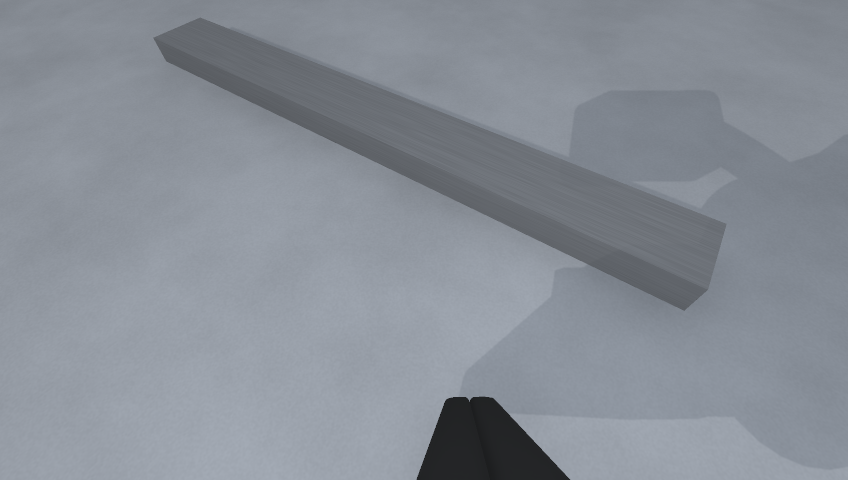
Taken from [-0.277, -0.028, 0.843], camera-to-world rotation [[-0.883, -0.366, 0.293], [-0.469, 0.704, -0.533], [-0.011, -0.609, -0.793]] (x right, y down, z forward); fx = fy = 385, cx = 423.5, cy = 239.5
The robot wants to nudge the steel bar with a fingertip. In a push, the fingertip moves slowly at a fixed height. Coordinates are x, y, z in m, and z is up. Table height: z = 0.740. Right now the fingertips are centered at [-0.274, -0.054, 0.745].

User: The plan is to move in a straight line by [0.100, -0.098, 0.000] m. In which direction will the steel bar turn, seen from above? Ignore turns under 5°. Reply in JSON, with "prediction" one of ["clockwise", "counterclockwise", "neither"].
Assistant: {"prediction": "neither"}
